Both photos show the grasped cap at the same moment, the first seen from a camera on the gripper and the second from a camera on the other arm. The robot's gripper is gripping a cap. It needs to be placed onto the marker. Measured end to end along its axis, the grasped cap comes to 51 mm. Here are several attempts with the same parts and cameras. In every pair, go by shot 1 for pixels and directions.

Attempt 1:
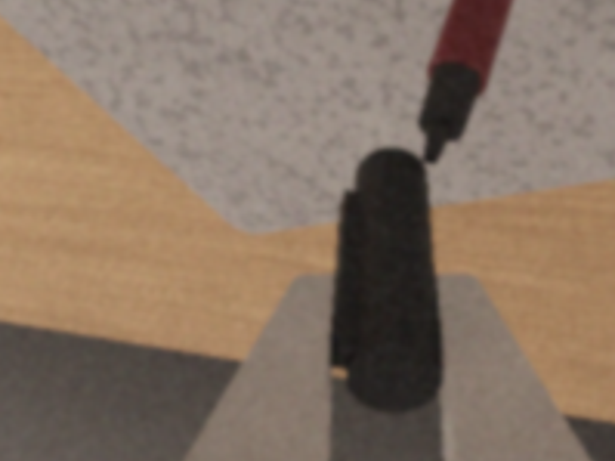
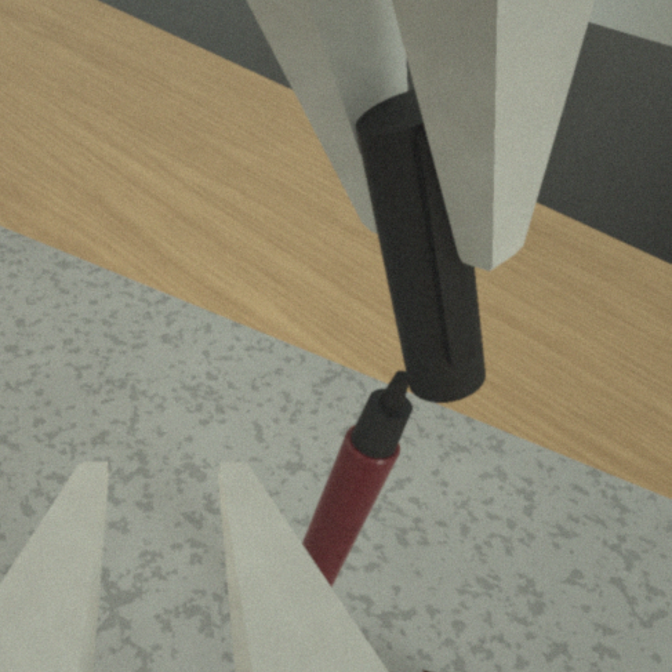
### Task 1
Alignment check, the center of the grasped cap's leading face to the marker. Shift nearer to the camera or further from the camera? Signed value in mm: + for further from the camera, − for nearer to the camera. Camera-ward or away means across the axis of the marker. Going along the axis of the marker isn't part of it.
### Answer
-5

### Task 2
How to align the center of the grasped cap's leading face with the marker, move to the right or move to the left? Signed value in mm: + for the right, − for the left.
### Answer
5

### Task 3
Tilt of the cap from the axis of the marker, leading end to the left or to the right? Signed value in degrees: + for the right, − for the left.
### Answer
-11

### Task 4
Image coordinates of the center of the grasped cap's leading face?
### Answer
(391,177)

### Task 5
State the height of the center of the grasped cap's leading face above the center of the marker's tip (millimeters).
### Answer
3 mm

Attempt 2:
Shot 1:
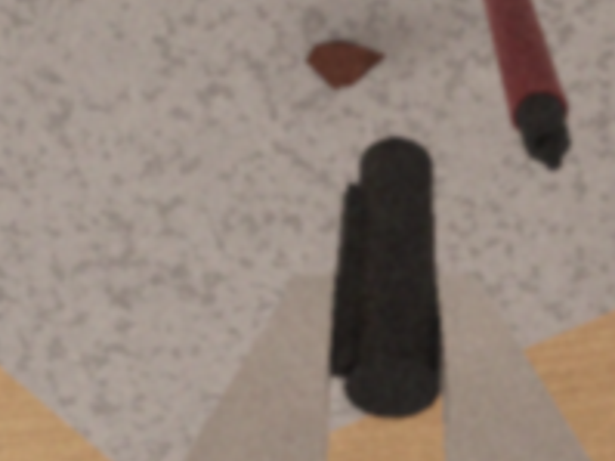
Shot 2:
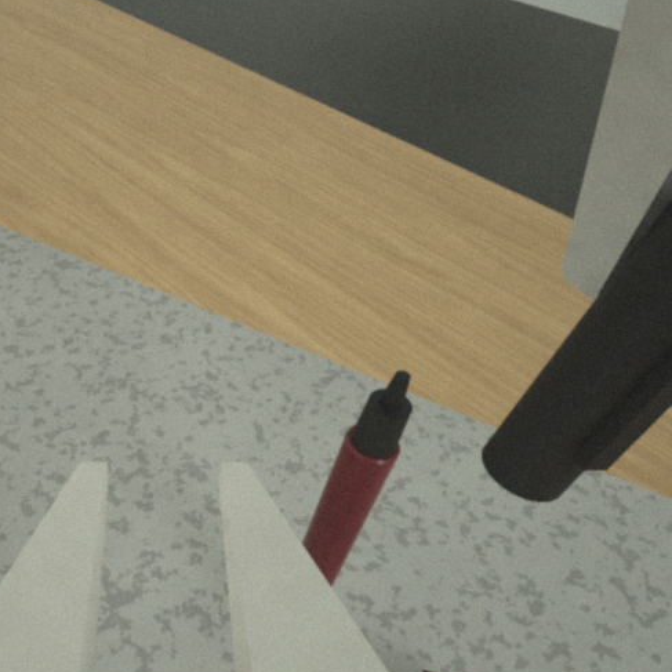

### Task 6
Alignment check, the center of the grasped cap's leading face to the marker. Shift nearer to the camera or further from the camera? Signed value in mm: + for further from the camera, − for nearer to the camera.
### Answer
8

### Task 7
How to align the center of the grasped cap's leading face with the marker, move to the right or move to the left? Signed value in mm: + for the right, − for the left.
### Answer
28

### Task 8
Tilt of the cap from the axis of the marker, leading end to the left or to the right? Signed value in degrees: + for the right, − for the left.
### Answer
2

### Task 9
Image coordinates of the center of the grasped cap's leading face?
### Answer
(396,166)

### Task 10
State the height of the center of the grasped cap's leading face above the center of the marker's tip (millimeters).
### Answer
4 mm

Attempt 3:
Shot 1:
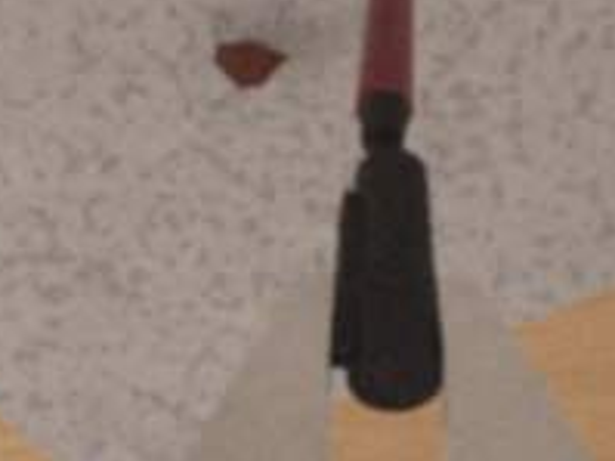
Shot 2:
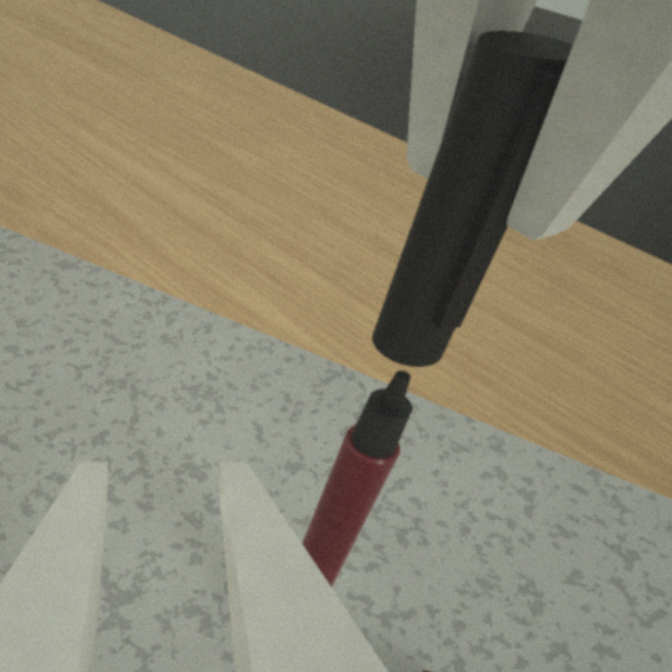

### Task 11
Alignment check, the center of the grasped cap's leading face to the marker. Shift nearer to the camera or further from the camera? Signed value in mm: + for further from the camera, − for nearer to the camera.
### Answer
0

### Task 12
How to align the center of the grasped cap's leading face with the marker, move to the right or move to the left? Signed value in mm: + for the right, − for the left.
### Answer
-2

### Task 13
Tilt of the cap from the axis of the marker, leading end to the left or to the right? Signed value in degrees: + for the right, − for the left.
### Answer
-2

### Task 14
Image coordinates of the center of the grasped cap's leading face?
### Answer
(391,177)

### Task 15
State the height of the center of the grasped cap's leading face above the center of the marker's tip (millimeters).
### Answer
6 mm
